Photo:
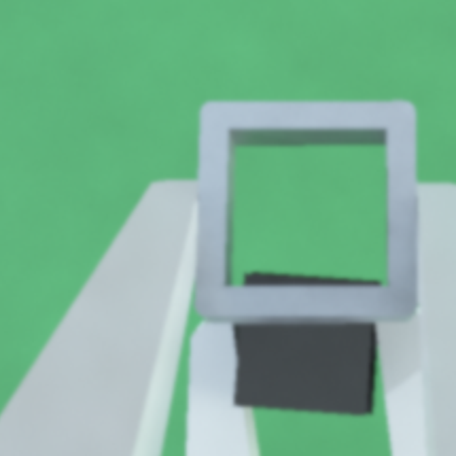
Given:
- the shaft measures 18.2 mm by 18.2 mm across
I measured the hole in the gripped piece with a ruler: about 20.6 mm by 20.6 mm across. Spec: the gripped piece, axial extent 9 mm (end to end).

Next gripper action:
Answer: Swing the gripped piece's tail end 6 degrees toward the bottom of the picture, pivoting on its leading end. Roll it 4 degrees clockwise, as seen from its tail end. Shift the gripped piece 0.9 mm to the left and 16.6 mm toward the bottom of the picture. Then guide it straight on.

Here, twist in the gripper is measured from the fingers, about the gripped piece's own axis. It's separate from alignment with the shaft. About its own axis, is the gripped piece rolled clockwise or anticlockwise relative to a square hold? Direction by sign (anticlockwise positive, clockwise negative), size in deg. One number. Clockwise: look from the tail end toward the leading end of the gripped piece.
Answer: 1

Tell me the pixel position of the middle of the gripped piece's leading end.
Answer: (309, 219)

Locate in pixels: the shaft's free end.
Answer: (304, 343)

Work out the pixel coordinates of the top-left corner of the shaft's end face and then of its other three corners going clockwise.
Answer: (244, 272), (375, 282), (365, 416), (232, 406)

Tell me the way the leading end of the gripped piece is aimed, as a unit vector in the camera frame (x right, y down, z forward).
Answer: [0.00, 0.24, 0.97]

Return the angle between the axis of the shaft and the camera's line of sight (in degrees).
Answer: 3 degrees

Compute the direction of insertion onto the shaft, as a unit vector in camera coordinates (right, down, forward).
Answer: [0.01, 0.14, 0.99]

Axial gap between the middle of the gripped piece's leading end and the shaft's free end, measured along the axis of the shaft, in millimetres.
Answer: Hard to tell when looking along the axis: probably 0 to 8 mm. A side view would settle it.

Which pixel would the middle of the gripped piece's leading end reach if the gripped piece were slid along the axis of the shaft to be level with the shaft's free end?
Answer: (311, 223)
